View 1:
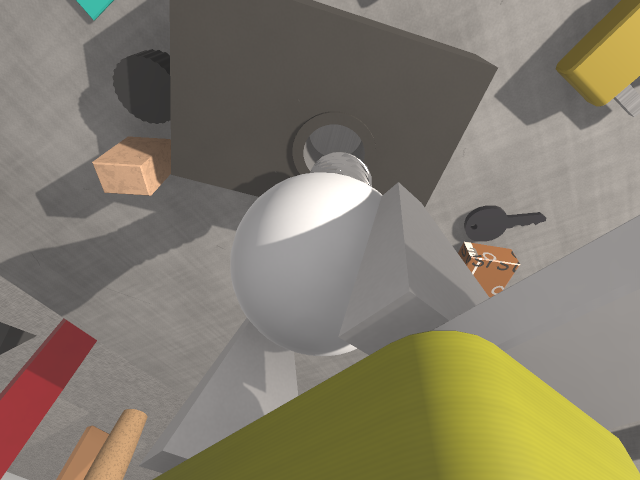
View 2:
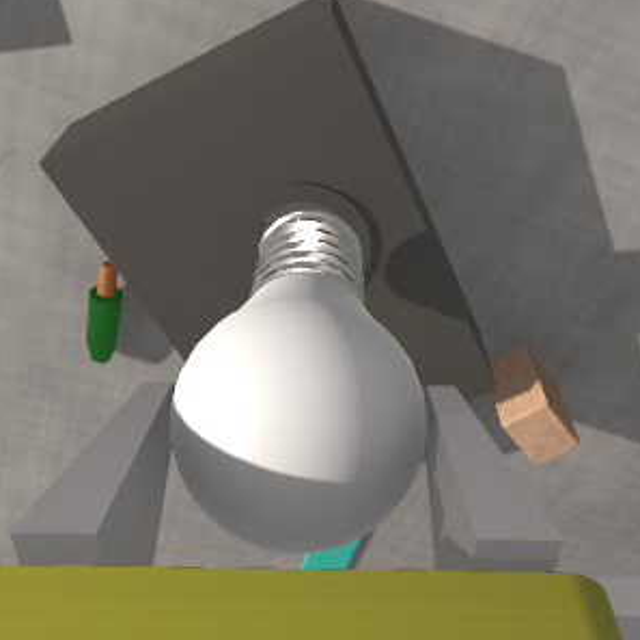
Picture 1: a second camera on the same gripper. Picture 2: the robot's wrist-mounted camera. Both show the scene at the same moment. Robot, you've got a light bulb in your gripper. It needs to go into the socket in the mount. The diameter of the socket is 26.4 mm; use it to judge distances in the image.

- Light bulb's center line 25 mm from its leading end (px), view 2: (306, 318)
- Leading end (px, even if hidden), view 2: (310, 252)
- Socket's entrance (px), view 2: (303, 248)
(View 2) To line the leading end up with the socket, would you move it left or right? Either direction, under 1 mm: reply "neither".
Left
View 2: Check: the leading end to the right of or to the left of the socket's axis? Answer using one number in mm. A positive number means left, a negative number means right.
-2
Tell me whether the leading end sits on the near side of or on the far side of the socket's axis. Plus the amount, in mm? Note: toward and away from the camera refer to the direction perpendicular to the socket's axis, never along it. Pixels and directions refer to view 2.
6 mm to the near side
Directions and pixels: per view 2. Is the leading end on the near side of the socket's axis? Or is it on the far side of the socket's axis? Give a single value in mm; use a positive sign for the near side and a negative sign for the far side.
6
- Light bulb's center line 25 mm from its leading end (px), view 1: (333, 209)
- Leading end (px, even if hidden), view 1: (340, 181)
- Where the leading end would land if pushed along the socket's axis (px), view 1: (340, 166)
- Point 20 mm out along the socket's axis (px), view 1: (332, 176)
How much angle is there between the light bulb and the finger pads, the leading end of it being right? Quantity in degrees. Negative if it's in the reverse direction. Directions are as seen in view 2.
1.0
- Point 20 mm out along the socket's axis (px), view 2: (300, 288)
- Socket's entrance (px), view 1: (334, 154)
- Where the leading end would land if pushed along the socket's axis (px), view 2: (311, 228)
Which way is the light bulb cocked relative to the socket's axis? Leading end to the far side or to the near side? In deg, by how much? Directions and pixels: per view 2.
6.2° to the near side
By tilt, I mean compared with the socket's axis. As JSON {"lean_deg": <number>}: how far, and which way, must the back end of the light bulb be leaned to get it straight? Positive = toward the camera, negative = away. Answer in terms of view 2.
{"lean_deg": 6.2}
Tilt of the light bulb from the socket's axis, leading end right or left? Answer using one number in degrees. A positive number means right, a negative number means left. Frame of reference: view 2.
0.8
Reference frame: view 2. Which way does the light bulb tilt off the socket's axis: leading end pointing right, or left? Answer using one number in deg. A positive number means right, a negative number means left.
0.8
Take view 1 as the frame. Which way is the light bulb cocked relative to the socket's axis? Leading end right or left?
Right
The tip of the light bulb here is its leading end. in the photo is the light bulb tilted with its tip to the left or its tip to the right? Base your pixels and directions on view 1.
right
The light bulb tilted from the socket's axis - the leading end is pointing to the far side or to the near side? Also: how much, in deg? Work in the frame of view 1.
4.7° to the far side
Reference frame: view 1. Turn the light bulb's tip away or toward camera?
toward
